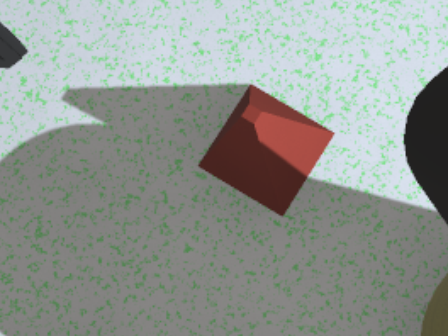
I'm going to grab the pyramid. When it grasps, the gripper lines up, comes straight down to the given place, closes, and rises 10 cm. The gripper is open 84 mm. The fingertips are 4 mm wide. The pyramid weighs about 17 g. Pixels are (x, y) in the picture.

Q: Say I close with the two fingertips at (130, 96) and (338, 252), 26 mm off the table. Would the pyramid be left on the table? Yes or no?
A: Yes
